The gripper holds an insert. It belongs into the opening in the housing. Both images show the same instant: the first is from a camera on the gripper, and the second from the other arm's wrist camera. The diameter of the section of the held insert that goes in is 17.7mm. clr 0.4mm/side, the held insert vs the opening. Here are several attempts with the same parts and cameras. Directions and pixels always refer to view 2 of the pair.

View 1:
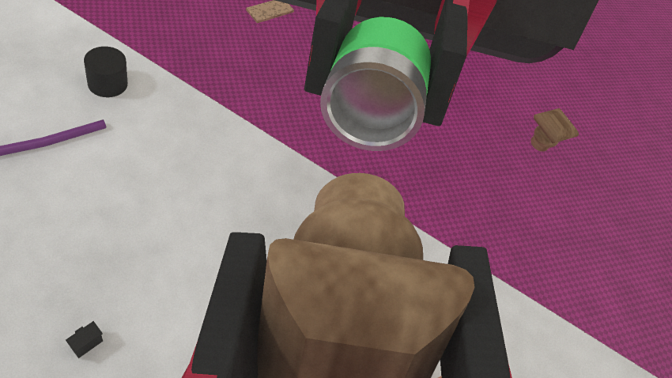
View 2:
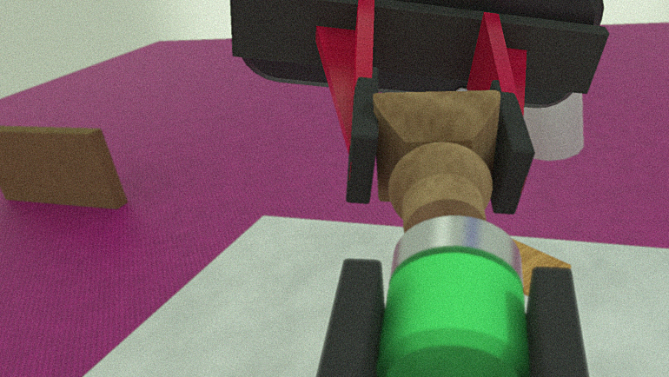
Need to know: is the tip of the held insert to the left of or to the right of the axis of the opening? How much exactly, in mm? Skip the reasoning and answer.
2.5 mm left
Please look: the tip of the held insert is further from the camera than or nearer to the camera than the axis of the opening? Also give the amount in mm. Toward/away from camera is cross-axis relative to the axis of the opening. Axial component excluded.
10.2 mm further
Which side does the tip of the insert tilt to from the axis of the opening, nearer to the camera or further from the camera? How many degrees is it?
1 degree further
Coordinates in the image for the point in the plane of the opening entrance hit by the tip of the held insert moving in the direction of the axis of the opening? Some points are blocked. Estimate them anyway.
[441, 300]
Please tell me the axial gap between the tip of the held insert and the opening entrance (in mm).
19.1

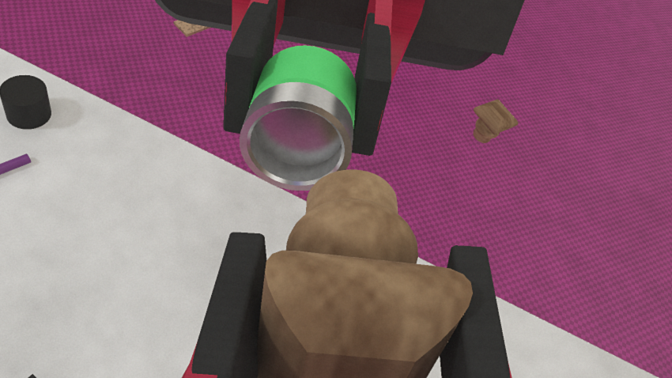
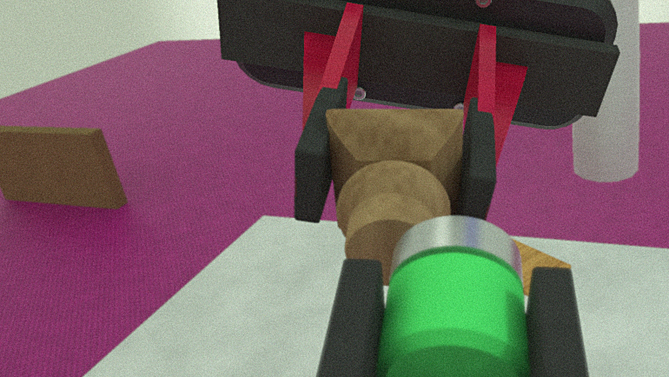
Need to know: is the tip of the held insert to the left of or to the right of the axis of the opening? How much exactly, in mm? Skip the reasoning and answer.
12.2 mm left
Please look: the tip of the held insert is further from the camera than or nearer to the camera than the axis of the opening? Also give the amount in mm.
6.2 mm further
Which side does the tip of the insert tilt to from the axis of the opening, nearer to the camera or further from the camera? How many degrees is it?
5 degrees nearer
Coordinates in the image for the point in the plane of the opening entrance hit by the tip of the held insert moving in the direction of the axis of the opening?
[386, 280]
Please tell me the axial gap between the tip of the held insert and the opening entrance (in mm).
6.5
